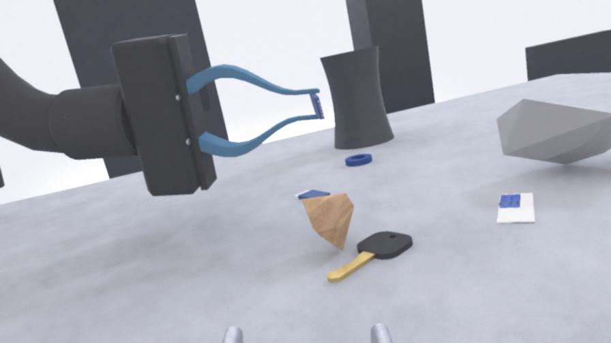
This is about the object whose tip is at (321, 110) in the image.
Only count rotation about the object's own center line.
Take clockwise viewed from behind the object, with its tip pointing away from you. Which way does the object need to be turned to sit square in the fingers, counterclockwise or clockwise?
counterclockwise

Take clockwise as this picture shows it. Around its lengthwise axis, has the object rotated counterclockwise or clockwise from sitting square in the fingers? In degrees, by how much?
counterclockwise, 10°

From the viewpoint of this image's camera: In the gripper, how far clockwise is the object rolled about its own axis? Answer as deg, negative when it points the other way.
-10

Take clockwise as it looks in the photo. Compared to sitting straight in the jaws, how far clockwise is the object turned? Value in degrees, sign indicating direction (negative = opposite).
-10
